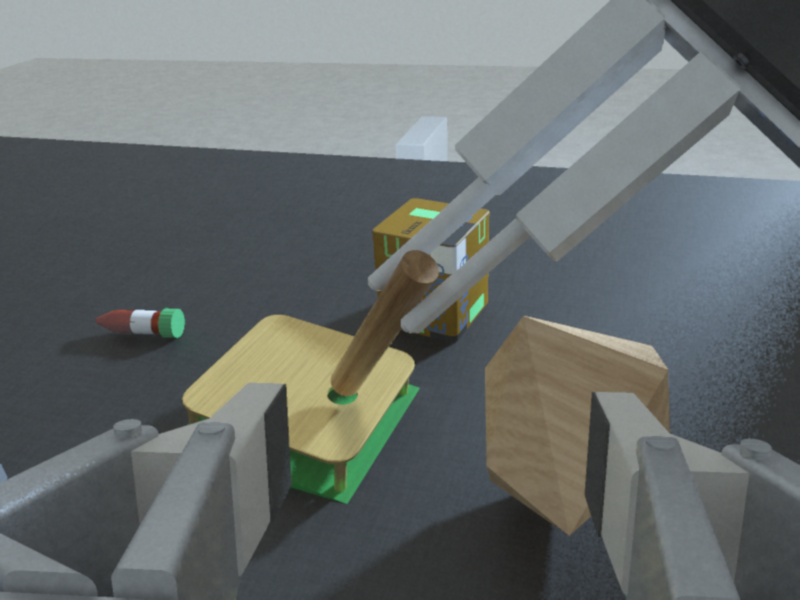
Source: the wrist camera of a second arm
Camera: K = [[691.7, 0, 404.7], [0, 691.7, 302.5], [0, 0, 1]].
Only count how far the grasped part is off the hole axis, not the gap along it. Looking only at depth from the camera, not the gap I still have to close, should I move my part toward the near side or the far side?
Toward the far side.
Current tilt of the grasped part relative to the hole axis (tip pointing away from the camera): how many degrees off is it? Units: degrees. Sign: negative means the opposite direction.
22
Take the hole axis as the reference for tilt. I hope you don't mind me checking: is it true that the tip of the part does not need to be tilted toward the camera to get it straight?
No
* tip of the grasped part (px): (345, 381)
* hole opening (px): (342, 394)
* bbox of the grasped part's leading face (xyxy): [330, 367, 360, 395]
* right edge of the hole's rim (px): (357, 394)
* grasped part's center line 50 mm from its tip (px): (385, 319)
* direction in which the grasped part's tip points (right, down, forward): [-0.35, 0.53, 0.77]
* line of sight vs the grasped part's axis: 32°
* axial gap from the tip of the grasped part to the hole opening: 8 mm
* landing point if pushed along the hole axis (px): (345, 396)
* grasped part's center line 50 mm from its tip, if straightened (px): (347, 279)
